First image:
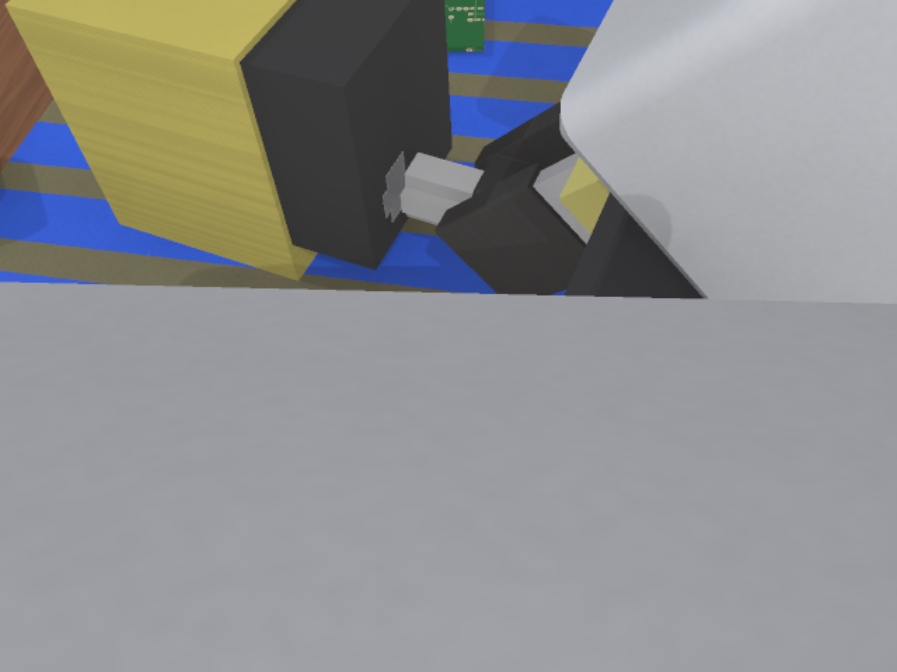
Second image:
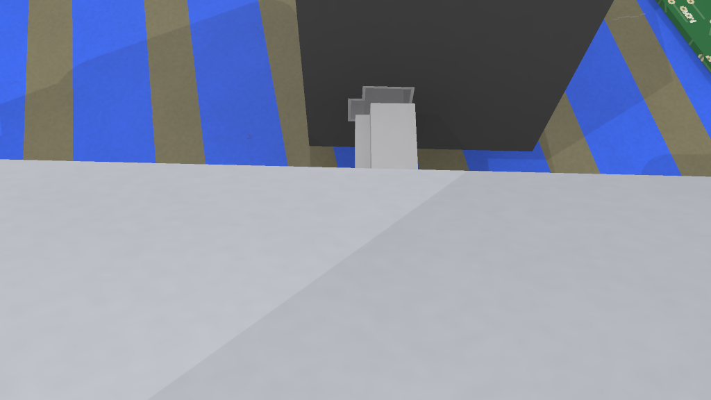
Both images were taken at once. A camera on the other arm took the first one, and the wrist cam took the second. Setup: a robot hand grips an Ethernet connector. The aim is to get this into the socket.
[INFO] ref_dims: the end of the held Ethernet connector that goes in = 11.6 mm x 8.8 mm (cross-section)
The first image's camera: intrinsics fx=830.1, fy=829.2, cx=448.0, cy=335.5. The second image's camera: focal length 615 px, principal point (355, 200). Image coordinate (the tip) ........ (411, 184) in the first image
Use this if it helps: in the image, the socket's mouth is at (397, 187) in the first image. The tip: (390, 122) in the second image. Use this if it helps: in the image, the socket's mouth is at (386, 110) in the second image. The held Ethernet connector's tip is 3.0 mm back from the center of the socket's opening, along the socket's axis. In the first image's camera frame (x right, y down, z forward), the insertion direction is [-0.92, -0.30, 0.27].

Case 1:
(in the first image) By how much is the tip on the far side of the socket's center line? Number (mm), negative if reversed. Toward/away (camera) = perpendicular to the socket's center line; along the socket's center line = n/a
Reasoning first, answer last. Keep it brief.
The first image: tip at (411, 184), socket at (397, 187)
The second image: tip at (390, 122), socket at (386, 110)
Let g be the gap along the axis, d the offset away from the first image's camera, and s the offset downward in the first image
s ≈ -1.3 mm
In the first image it looks 2.5 mm out along the axis: 0.93 g + 0.37 d = 2.5
In the second image it looks 0.6 mm across the axis (right is positive): 0.63 d - 0.78 s = 0.6
Solving: g = 2.9 mm, d = -0.7 mm
=> -0.7
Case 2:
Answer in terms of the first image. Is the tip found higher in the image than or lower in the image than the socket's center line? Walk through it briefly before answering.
Tip at (411, 184), socket at (397, 187)
Gap along the axis ≈ 3.0 mm
Pushed straight in, it lands at (398, 180)
Its miss has a component of 6.4 px up in the image
Scale that way ≈ 5.04 px/mm
Offset = 6.4 / 5.04 = 1.3 mm
=> Higher
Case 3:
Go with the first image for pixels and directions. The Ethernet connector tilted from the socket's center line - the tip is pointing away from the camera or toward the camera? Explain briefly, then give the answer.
If it were straight, the Ethernet connector would be seen about 69° from end-on
It's seen about 72° from end-on
Its tail end leans 72 - 69 = 3° away from the camera, so its tip points toward the camera
=> Toward
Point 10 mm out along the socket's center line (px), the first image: (443, 199)
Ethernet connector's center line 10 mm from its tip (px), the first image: (458, 198)
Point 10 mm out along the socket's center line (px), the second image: (386, 164)
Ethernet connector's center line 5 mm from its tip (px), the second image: (390, 150)
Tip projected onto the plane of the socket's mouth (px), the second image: (389, 106)
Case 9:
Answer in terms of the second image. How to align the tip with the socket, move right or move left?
Left
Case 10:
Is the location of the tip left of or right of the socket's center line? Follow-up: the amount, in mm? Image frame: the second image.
Right, 0.6 mm
